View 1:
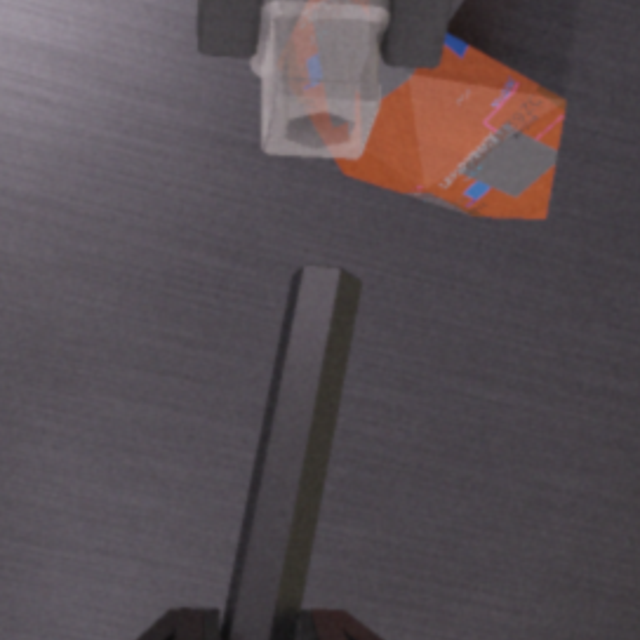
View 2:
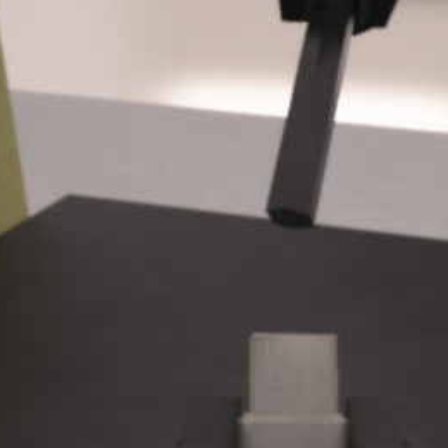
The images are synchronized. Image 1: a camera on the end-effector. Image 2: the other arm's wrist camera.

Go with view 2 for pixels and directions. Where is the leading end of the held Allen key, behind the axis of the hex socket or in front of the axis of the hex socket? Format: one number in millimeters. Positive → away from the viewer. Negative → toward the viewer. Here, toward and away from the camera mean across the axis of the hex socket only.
0.3

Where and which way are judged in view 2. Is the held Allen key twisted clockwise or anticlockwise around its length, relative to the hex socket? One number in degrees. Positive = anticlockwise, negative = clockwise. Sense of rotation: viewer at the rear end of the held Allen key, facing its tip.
-12.4
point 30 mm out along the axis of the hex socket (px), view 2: (295, 161)
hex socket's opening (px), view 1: (319, 130)
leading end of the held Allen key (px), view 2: (289, 221)
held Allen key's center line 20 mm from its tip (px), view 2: (311, 118)
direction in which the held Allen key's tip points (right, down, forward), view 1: [0.20, -0.95, 0.23]
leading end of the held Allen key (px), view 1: (327, 274)
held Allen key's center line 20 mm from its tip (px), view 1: (297, 431)
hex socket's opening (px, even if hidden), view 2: (293, 337)
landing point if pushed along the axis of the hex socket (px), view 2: (288, 337)

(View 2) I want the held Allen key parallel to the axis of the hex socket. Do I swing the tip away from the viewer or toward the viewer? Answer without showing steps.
away

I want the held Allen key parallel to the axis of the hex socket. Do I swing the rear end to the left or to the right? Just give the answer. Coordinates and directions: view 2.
left

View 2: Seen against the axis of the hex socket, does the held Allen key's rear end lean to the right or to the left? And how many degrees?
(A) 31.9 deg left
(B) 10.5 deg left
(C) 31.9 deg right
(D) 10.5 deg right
D
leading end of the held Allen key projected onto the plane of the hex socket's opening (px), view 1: (325, 132)

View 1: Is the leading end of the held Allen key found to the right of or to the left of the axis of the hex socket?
right
